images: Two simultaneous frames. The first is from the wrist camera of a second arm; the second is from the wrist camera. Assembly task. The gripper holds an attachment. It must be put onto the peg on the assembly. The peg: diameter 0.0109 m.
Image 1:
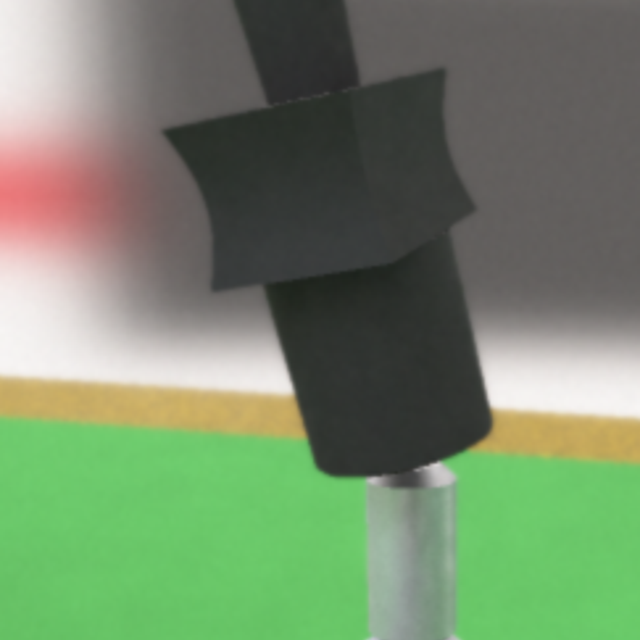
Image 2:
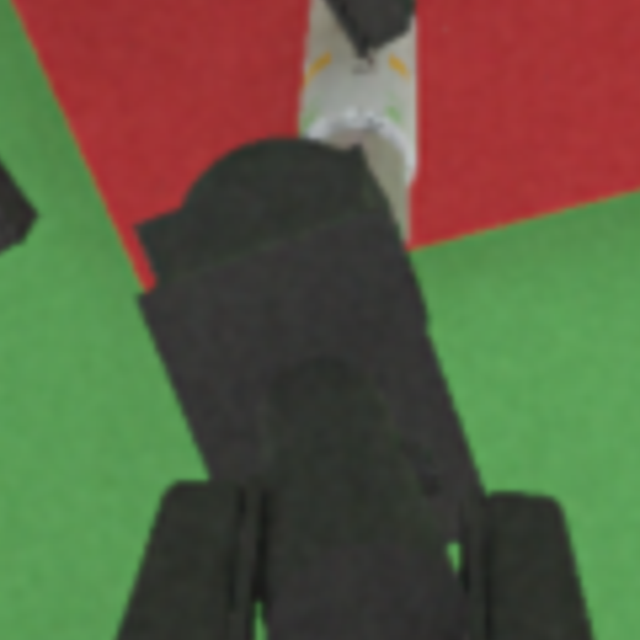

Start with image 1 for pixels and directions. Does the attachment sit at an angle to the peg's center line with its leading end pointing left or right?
Right
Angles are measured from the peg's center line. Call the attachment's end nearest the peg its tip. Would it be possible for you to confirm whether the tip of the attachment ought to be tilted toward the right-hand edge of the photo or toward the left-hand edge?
It ought to be tilted toward the left-hand edge.
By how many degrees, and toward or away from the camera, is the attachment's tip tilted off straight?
4.4 degrees, away from the camera.
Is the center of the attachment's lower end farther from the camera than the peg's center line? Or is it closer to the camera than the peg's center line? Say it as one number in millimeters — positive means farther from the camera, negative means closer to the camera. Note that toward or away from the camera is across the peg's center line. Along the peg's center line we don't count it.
-9.7
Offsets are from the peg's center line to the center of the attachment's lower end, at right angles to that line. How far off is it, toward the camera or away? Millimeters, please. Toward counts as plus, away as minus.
+9.7 mm
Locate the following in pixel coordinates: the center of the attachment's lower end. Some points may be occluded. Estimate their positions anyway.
[405, 444]
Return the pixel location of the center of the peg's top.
[411, 462]
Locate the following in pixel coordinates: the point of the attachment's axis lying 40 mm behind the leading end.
[307, 69]
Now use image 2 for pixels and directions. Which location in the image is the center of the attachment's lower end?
[284, 241]
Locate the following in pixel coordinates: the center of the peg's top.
[348, 289]
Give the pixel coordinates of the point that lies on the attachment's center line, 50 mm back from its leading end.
[338, 491]
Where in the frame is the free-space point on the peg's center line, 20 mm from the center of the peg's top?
[340, 416]
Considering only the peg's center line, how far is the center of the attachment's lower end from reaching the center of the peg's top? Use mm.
4.3 mm
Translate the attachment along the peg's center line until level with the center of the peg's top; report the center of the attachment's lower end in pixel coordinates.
[287, 216]
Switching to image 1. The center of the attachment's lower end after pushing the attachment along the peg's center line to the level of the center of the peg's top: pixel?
[405, 482]
